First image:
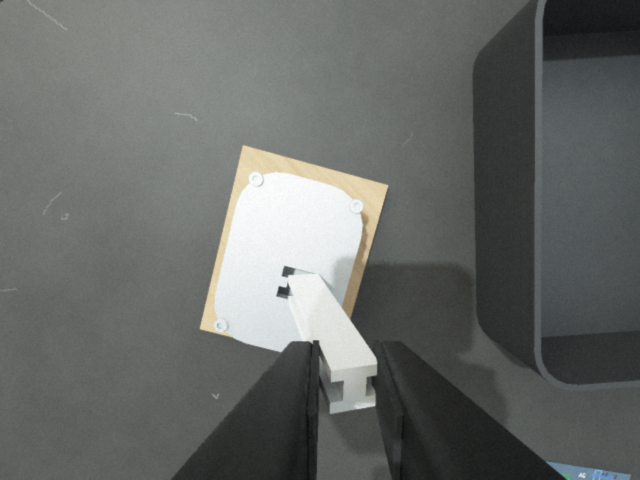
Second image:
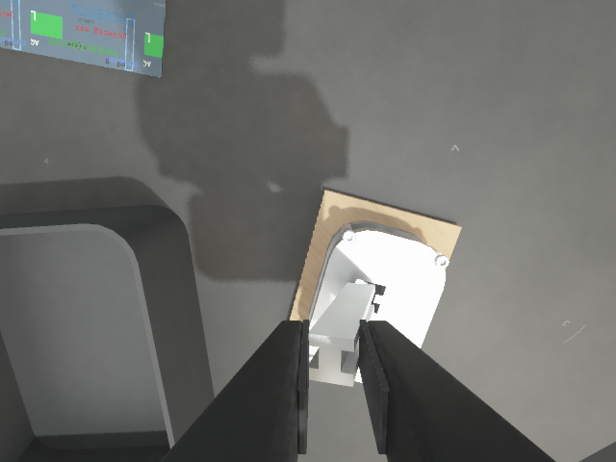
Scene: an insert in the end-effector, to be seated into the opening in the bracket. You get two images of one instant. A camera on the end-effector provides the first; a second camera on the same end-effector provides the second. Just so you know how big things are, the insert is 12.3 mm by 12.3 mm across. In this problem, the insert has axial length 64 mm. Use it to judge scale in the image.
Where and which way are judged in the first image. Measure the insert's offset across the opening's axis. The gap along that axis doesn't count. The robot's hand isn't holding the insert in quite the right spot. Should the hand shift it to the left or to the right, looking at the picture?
It should shift it to the left.
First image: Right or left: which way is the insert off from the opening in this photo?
It's off to the right.
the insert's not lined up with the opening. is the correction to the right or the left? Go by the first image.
to the left
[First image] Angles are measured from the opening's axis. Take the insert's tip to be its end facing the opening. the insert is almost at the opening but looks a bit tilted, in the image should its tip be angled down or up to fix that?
its tip should be angled down.
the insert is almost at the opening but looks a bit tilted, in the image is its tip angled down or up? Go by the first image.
its tip is angled up.
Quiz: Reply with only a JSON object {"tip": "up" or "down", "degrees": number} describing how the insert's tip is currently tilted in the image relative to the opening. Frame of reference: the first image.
{"tip": "up", "degrees": 10}
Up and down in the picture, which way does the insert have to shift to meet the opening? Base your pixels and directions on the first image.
Up
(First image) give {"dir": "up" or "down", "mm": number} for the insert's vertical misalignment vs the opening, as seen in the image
{"dir": "down", "mm": 0.8}
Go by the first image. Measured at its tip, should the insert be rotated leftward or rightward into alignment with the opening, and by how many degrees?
Rightward, 14°
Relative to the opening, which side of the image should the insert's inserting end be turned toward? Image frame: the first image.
Right
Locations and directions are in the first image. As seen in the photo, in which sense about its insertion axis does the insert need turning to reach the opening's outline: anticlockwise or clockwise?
clockwise
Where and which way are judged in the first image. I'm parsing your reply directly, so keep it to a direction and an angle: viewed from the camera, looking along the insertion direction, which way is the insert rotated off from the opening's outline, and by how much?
counterclockwise 15°
